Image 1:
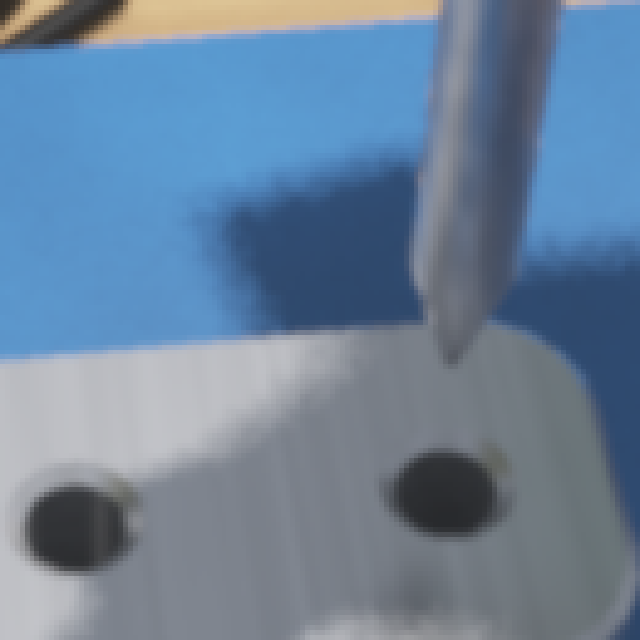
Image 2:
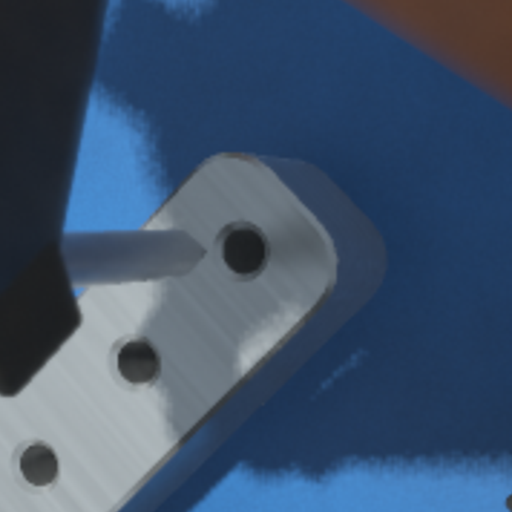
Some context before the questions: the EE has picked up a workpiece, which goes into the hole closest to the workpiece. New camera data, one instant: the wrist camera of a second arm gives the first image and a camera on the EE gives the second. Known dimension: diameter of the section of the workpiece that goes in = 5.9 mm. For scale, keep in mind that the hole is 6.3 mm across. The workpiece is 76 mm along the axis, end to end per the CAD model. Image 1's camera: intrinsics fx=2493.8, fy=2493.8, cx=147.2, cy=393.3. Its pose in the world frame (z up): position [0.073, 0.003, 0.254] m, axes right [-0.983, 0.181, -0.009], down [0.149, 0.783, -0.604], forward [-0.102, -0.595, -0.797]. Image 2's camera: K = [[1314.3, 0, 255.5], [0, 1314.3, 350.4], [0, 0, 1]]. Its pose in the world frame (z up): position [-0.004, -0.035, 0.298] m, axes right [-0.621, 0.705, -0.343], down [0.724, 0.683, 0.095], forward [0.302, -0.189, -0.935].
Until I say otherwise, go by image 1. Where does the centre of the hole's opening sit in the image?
[447, 482]
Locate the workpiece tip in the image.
[450, 361]
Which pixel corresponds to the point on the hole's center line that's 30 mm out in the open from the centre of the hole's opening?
[498, 143]
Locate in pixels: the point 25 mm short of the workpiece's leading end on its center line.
[494, 50]
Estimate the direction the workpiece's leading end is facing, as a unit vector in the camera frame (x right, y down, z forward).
[0.01, 0.60, 0.80]
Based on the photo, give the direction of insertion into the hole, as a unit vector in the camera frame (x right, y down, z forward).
[0.01, 0.60, 0.80]
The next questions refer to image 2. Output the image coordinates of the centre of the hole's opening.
[240, 251]
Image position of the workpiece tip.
[203, 251]
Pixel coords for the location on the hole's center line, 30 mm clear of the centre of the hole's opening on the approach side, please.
[148, 257]
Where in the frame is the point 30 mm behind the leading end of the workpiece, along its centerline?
[97, 258]
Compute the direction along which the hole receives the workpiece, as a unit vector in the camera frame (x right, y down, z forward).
[0.34, -0.10, 0.93]
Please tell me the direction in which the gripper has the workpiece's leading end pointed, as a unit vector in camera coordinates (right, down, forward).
[0.34, -0.10, 0.93]
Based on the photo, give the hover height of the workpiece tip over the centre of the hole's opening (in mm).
11 mm
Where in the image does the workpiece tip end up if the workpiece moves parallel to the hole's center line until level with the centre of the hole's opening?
[233, 249]
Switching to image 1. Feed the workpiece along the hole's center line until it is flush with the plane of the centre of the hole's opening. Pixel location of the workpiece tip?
[434, 471]
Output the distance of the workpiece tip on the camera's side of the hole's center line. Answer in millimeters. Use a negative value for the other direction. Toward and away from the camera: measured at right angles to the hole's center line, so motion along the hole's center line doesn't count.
-1
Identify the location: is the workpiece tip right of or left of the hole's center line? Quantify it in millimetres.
Left, 1 mm
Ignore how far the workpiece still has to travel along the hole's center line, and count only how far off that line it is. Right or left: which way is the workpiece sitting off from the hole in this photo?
left
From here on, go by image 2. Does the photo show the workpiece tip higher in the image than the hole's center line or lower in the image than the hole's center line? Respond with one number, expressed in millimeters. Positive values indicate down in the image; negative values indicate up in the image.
0
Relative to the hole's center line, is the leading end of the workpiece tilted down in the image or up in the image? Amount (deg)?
0°
